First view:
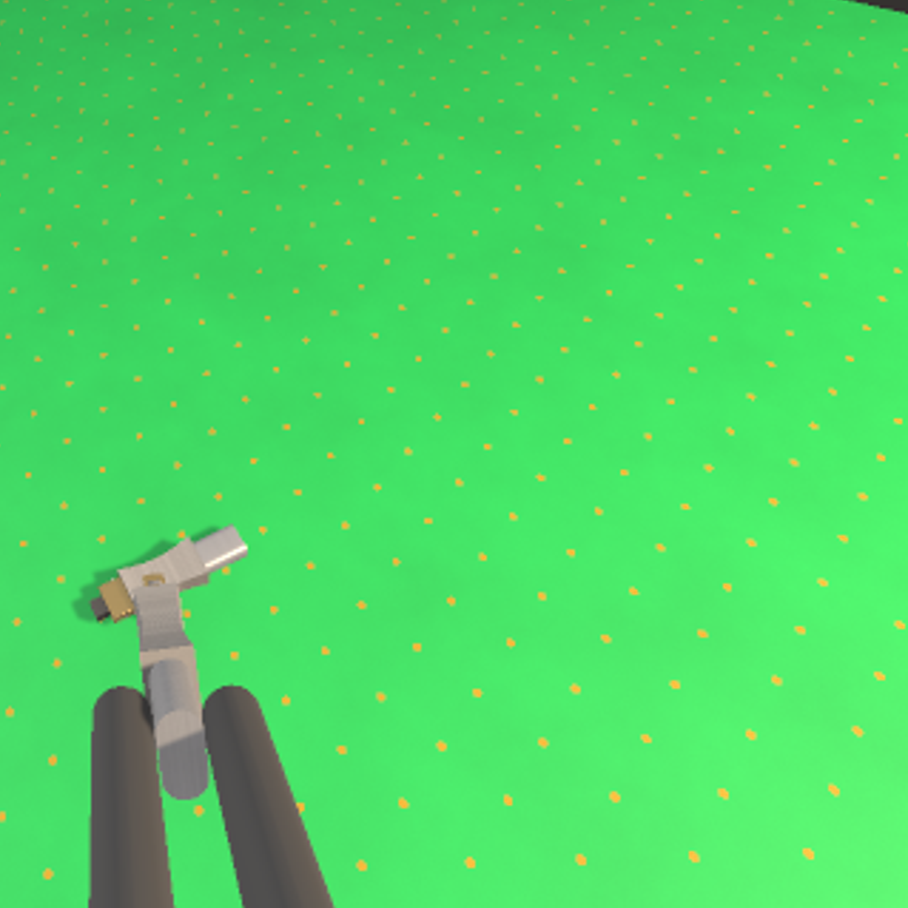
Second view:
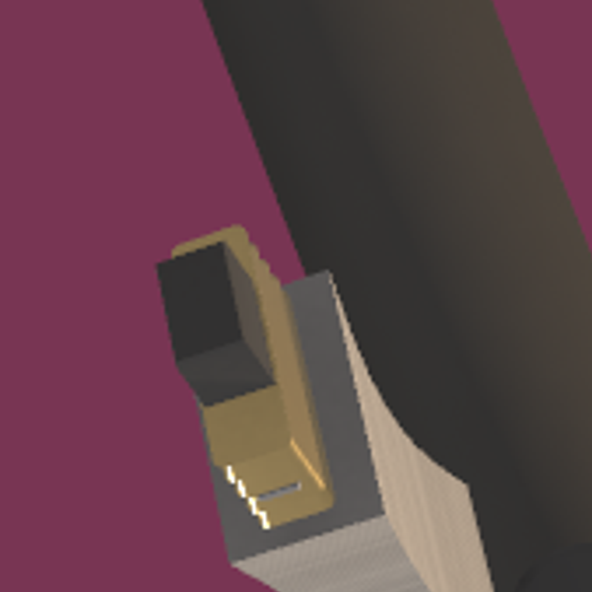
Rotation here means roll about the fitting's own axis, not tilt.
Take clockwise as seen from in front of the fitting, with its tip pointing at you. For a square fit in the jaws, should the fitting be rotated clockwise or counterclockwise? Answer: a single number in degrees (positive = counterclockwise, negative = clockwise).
7
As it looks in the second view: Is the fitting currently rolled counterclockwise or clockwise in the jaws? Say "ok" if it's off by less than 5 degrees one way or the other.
clockwise
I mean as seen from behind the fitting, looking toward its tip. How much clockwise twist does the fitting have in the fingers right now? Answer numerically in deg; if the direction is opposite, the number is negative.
-7
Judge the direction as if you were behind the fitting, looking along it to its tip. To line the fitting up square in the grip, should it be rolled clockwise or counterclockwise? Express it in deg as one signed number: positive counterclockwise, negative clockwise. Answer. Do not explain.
-7
